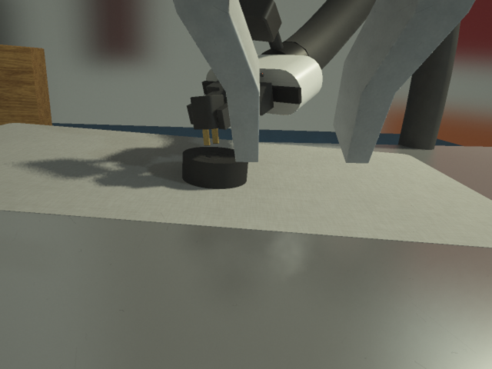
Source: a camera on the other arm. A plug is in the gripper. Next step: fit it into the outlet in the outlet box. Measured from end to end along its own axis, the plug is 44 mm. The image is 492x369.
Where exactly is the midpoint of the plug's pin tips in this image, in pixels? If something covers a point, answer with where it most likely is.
[211, 144]
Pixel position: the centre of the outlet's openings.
[212, 155]
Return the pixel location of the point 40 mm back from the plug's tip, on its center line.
[207, 100]
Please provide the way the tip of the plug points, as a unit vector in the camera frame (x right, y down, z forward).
[0.08, 0.97, 0.24]
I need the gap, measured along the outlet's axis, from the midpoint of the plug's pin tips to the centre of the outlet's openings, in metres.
0.010 m
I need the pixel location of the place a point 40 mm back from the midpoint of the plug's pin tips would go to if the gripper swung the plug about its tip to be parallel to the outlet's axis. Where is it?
[213, 100]
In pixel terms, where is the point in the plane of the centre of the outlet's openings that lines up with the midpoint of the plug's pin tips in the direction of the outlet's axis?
[211, 155]
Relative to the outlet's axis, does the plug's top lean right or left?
left
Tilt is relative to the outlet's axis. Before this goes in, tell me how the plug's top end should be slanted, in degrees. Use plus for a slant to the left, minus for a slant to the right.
-8.4°
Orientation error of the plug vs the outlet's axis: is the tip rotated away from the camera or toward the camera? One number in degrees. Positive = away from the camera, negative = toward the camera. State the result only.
-6.2
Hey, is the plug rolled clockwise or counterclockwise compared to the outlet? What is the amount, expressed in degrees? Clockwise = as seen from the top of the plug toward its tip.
Hard to tell from this view: probably between 16.0° clockwise and 15.0° counterclockwise. I'd look again from closer, or from another side.
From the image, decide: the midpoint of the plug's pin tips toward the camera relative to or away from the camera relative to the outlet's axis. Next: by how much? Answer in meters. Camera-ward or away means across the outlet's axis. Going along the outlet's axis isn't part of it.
Hard to tell from this view: somewhere between 0.008 m toward and 0.008 m away. I'd look again from closer, or from another side.
